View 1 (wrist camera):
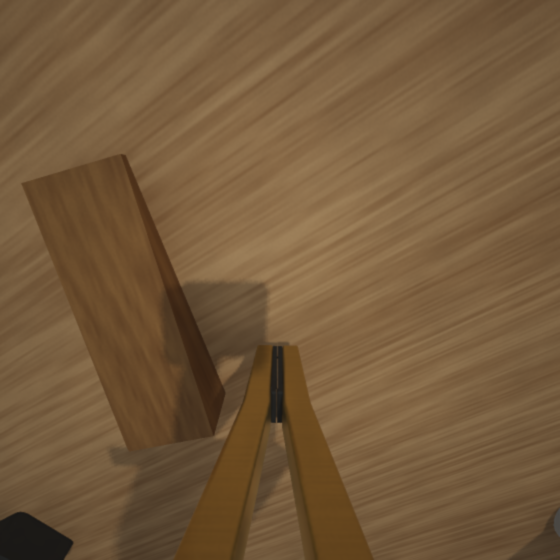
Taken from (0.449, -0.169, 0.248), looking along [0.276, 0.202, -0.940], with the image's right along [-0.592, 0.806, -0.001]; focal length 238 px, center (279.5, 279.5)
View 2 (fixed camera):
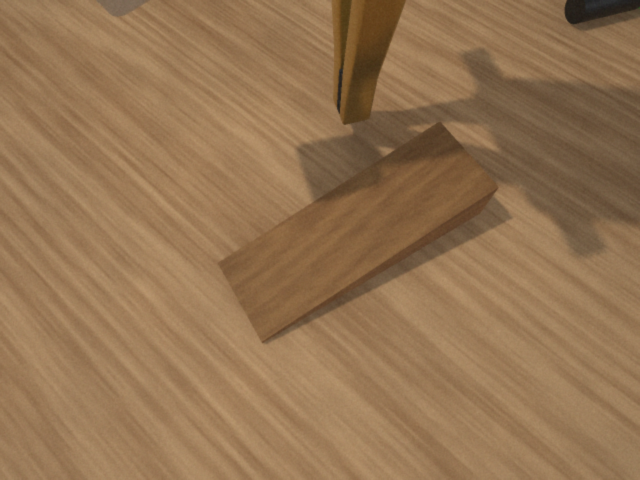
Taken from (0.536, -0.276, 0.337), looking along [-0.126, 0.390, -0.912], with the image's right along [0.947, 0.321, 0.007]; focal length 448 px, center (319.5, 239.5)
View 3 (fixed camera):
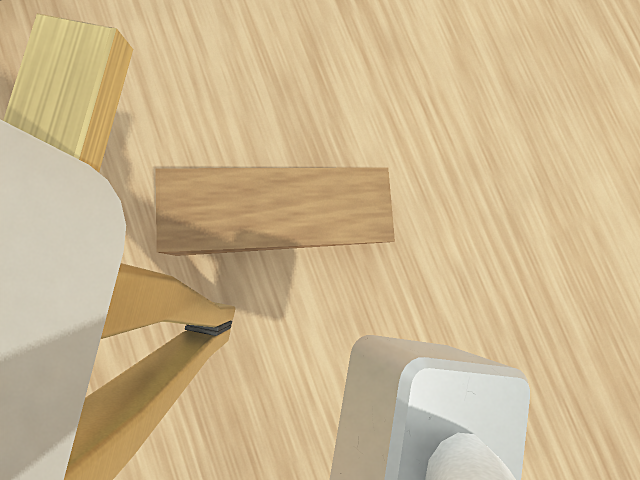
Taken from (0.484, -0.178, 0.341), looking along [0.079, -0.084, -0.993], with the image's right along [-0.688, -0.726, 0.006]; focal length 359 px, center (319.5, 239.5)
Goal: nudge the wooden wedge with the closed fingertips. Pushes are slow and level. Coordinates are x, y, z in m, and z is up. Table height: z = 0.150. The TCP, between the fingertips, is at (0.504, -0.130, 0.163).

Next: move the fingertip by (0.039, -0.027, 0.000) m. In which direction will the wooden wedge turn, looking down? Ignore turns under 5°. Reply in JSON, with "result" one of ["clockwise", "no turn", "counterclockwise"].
{"result": "clockwise"}

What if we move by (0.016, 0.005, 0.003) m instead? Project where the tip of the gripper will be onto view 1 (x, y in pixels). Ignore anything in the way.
(265, 390)
